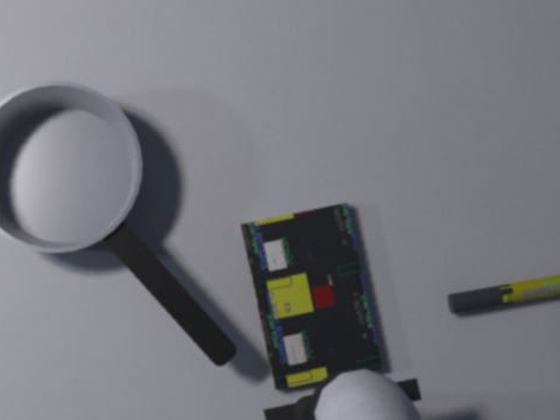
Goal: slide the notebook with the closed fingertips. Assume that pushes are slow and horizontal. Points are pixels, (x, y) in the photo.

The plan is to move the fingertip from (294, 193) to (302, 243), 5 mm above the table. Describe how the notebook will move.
It slides along with almost no turn.

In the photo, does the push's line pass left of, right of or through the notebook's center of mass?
Through it

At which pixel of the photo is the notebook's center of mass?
(310, 295)

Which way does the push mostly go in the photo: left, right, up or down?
down
